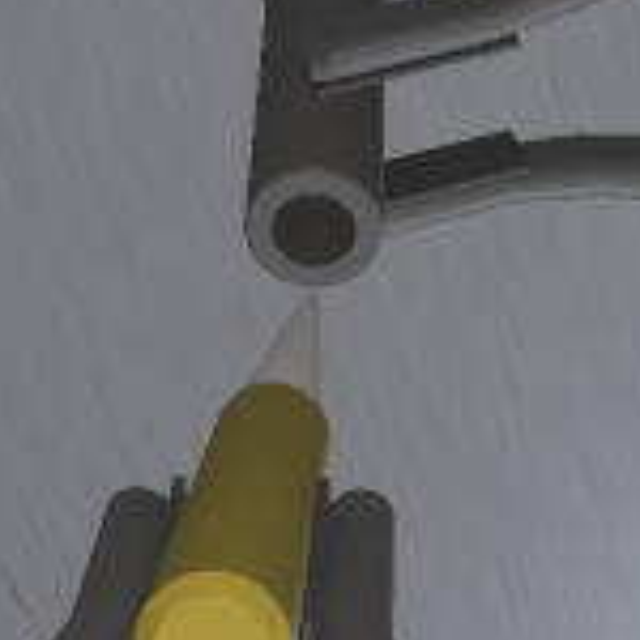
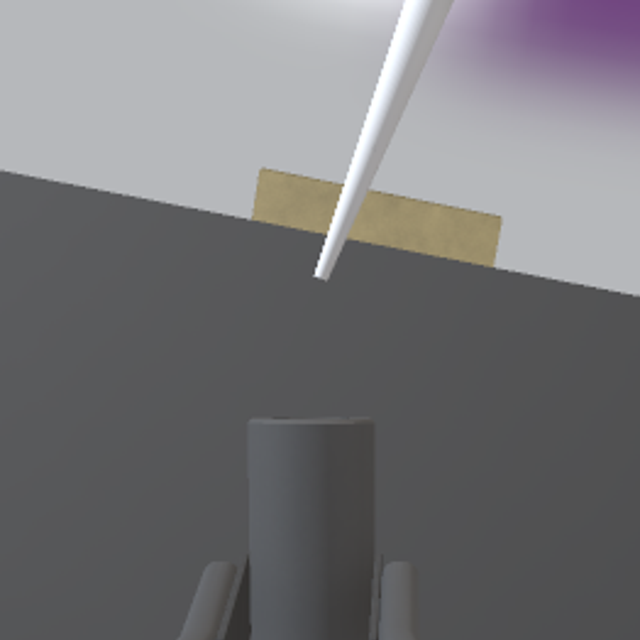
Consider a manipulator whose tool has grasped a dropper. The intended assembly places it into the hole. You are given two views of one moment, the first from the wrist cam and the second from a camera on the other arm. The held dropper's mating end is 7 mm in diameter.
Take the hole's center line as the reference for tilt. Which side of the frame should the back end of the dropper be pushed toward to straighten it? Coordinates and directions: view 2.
Left
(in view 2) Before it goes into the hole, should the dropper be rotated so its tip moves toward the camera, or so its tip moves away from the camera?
It should be rotated so its tip moves toward the camera.
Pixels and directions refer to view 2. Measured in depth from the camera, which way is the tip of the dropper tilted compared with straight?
Away from the camera
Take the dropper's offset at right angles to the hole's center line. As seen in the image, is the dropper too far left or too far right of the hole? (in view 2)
Too far right
